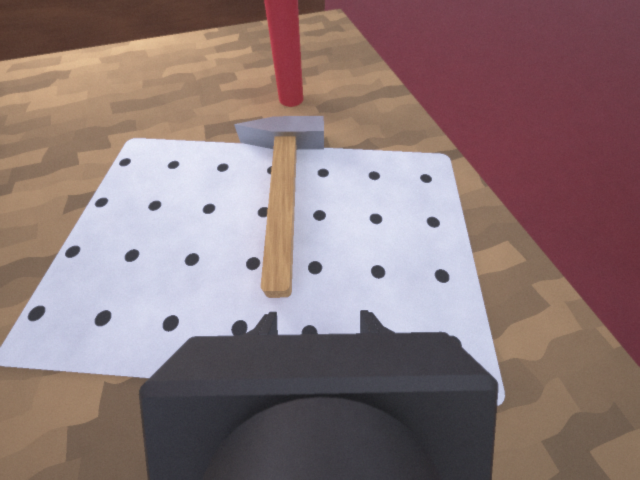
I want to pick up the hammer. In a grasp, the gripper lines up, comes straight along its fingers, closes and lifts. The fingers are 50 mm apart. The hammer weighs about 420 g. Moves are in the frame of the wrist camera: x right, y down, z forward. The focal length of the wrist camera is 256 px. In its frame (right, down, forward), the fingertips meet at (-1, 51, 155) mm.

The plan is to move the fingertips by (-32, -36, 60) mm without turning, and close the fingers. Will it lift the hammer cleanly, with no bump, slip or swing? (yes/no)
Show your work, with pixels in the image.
Open fingertips: (250, 258) and (310, 257)
Their height above the table: 14 mm
Way in: clear.
The fingers overlap it by 10 mm from their tips.
Width at the pads: 22 mm
Once gripped, the pads press on it head-on.
Weight: about 420 g
Center of mass: (288, 139)
That's more twist than the pads can resist.
Answer: no

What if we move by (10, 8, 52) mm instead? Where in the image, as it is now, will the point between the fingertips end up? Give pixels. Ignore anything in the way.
(331, 312)

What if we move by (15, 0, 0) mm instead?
(343, 323)

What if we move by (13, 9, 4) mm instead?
(339, 335)

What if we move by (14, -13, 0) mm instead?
(342, 302)

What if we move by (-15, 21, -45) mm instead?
(282, 405)

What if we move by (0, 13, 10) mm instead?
(318, 339)
